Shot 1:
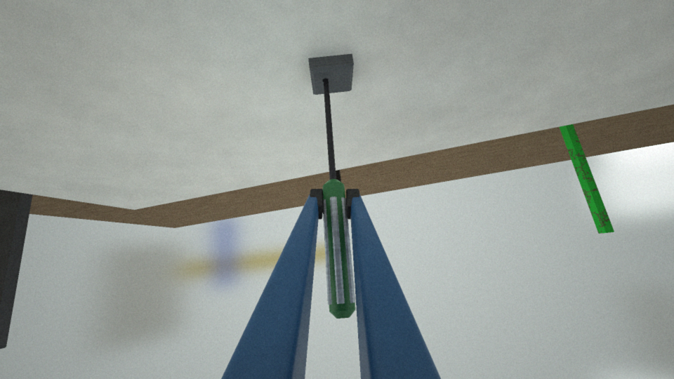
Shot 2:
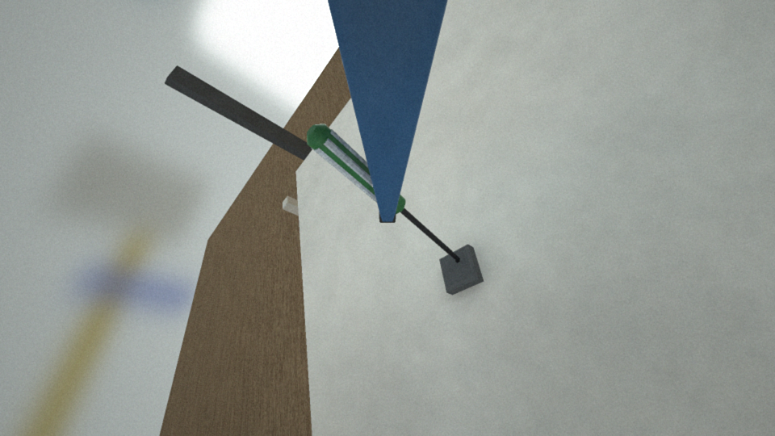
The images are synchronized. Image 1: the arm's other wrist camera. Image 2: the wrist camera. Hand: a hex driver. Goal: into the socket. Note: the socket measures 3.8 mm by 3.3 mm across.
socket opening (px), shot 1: (325, 80)
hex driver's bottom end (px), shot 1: (325, 80)
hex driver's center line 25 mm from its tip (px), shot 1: (328, 116)
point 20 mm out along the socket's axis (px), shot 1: (329, 111)
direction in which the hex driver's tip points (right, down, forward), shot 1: [-0.07, -0.91, 0.41]
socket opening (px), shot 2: (457, 260)
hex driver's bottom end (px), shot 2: (457, 259)
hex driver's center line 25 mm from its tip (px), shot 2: (438, 241)
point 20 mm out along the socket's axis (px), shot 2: (437, 250)
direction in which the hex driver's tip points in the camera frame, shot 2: [0.60, 0.48, 0.64]
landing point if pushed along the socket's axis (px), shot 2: (458, 259)
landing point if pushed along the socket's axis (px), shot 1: (325, 79)

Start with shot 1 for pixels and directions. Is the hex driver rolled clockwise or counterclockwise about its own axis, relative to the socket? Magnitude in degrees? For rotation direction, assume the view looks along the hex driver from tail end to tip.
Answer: Unclear from this view: somewhere between 18° clockwise and 34° counterclockwise. A closer look or another angle would help.

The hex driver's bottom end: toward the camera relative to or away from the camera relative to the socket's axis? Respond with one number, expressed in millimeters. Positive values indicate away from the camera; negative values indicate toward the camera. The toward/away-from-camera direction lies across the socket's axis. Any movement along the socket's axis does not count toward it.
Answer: -1.0

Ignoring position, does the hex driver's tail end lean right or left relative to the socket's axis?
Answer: left

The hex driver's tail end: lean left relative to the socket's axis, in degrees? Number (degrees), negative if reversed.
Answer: 2

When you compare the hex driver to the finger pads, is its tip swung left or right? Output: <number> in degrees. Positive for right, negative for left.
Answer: -4

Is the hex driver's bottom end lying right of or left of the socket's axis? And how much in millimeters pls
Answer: 0.2 mm right

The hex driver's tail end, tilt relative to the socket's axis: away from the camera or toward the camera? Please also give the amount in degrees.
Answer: 9° toward

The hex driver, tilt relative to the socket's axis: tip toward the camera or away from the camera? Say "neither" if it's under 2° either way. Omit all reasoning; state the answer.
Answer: away
